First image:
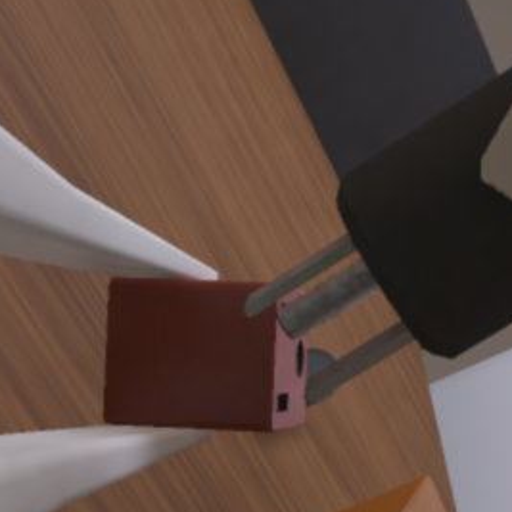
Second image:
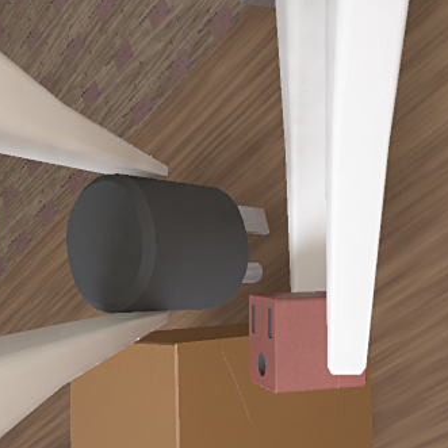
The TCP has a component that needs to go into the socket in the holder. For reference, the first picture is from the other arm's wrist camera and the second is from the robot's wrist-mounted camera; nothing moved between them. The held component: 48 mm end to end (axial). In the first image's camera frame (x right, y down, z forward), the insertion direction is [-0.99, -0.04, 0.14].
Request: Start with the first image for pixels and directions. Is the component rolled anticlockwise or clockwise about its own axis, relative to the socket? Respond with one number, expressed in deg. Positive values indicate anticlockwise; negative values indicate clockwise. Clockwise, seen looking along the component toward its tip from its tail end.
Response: 19
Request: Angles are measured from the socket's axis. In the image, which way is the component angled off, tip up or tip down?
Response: Tip down
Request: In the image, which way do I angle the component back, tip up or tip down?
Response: Tip up
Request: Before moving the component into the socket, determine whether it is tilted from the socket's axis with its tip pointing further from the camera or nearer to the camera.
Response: further
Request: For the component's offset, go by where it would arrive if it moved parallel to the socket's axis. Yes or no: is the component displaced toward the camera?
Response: Yes
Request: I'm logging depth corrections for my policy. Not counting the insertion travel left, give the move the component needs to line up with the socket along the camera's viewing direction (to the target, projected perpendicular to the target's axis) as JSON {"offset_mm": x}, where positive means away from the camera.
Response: {"offset_mm": 23}
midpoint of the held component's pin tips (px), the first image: (280, 339)
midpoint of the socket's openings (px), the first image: (291, 358)
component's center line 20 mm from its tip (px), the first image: (416, 254)
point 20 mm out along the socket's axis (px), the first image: (428, 363)
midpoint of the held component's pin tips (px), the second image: (250, 249)
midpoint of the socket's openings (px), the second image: (261, 341)
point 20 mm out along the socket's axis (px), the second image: (183, 345)
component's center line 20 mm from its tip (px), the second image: (196, 246)
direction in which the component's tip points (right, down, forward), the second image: [0.59, 0.07, 0.80]
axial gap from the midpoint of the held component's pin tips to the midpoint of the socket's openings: 3 mm
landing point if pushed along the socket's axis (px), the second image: (263, 249)
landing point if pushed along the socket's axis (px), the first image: (254, 338)
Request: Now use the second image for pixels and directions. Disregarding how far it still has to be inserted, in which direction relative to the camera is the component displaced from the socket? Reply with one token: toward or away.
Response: toward
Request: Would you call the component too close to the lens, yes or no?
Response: Yes
